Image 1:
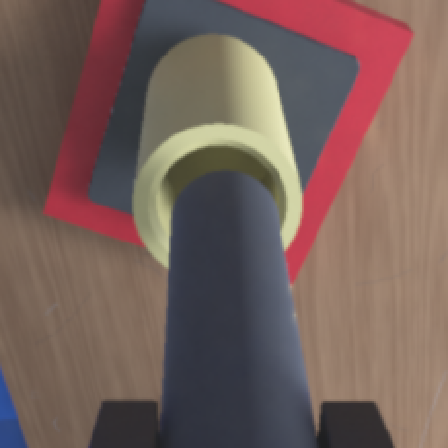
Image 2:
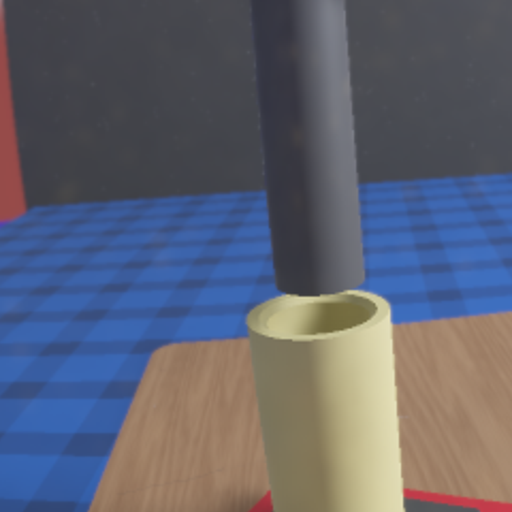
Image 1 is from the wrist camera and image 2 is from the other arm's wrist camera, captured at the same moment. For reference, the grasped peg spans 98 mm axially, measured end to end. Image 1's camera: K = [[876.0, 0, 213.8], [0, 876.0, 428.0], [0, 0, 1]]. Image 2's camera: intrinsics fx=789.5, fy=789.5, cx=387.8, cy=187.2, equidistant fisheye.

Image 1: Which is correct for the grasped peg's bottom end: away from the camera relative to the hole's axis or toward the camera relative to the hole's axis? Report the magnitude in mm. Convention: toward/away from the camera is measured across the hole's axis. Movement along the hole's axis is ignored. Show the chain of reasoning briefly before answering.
Image 1: tip at (224, 222), hole at (217, 208)
Image 2: tip at (320, 281), hole at (317, 312)
Let g be the gap along the axis, d the offset away from image 1's camera, and s the offset to the right in image 1
s ≈ 1.3 mm
In image 1 it looks 3.1 mm out along the axis: 0.41 g + 0.91 d - 0.01 s = 3.1
In image 2 it looks 7.9 mm out along the axis: 0.94 g - 0.34 d - 0.03 s = 7.9
Solving: g = 8.3 mm, d = -0.3 mm
Final answer: Toward, 0.3 mm

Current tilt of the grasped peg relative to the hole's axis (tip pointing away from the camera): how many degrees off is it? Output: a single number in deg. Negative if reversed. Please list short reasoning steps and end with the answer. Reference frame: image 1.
If it were straight, the grasped peg would be seen about 25° from end-on
It's seen about 25° from end-on
Its tail end leans 25 - 25 = 0°
Final answer: 0
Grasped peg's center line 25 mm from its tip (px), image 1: (227, 278)
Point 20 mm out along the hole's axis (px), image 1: (219, 248)
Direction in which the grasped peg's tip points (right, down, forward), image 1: [-0.02, -0.61, 0.79]
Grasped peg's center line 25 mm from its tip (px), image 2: (311, 187)
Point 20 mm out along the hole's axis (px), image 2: (311, 239)
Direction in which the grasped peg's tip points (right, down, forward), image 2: [0.07, 0.98, 0.19]
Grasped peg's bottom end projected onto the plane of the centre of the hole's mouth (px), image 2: (323, 311)
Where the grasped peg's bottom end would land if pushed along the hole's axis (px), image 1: (223, 206)
